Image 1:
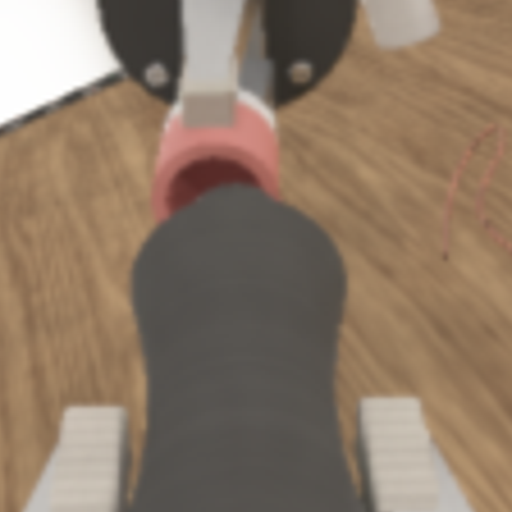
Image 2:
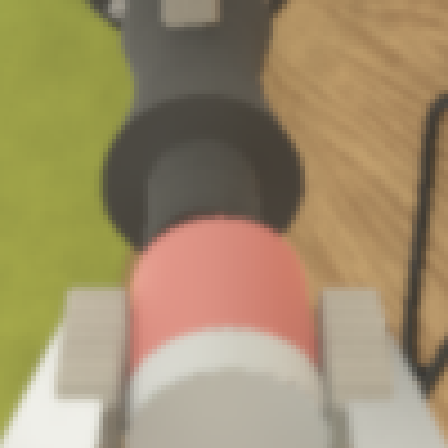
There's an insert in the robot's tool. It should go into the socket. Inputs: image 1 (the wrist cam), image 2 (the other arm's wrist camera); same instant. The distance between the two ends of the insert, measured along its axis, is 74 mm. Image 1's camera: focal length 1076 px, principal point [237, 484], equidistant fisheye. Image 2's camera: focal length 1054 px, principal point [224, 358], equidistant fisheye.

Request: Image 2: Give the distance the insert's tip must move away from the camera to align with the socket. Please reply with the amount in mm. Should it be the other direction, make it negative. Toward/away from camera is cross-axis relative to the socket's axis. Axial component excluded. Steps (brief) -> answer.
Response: Image 2: tip at [205, 257], socket at [219, 290]
Image 1: tip at [236, 228], socket at [215, 201]
Let g be the gap along the axis, d the offset away from image 2's camera, and s the offset to the right in image 2
s ≈ -1.4 mm
In image 2 it looks 4.2 mm out along the axis: 0.61 g - 0.79 d - 0.01 s = 4.2
In image 1 it looks 3.3 mm across the axis (right is positive): 1.0 d + 0.08 s = 3.3
Solving: g = 11.3 mm, d = 3.4 mm
Answer: -3.4
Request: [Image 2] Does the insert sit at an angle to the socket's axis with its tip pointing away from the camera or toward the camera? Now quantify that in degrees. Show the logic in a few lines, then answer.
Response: Tip at [205, 257]
50 mm back along its center line: [198, 86]
If it were straight, that would be at [199, 77]
The difference has a component of 9.5 px away from the camera
At about 5.48 px/mm, that's 9.5 / 5.48 = 1.7 mm
Its tail end leans asin(1.7 / 50) = 2° that way, so its tip points toward the camera
Answer: 2 deg toward
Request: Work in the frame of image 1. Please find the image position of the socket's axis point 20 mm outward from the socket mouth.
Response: [209, 268]
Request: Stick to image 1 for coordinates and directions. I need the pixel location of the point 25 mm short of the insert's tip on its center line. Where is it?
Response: [239, 325]
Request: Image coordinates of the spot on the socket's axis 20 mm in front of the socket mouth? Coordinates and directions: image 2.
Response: [214, 194]
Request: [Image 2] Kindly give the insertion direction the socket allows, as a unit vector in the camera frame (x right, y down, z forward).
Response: [0.04, 0.66, -0.75]
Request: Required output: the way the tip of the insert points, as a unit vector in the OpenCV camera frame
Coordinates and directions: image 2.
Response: [0.04, 0.63, -0.77]
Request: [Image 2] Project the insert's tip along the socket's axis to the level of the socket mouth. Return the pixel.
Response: [207, 314]
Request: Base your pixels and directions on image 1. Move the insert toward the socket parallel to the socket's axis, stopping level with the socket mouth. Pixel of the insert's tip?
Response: [238, 193]
